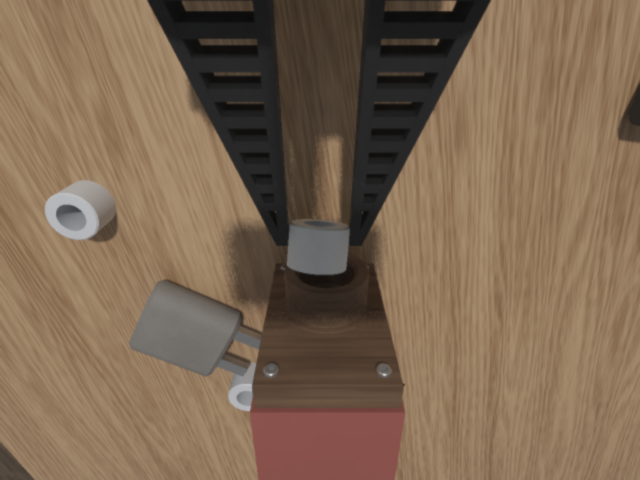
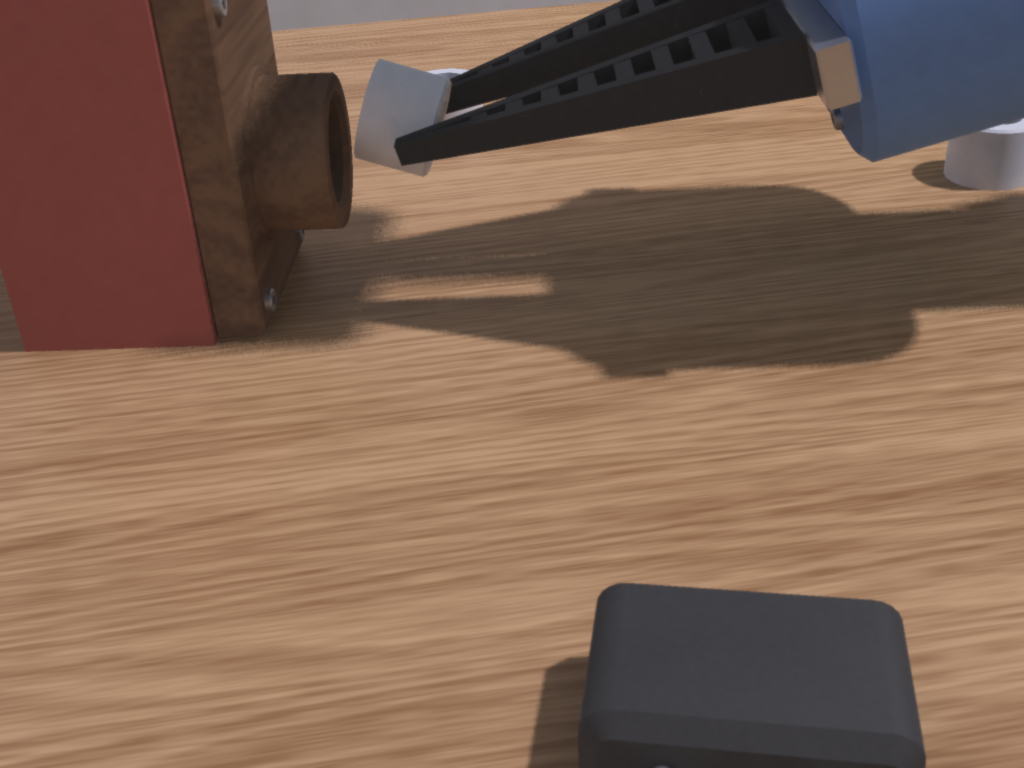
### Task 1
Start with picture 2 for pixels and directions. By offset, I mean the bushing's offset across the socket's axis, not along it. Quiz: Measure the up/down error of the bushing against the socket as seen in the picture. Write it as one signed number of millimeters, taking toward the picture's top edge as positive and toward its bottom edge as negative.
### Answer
+8.6 mm
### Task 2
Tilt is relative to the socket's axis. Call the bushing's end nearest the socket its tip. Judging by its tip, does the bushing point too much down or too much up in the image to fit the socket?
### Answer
up
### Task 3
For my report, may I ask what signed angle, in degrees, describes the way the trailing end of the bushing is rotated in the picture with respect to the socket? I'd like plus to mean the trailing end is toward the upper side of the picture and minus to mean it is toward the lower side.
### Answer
-18°
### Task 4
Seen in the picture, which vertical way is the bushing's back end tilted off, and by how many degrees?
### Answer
Down, 18°
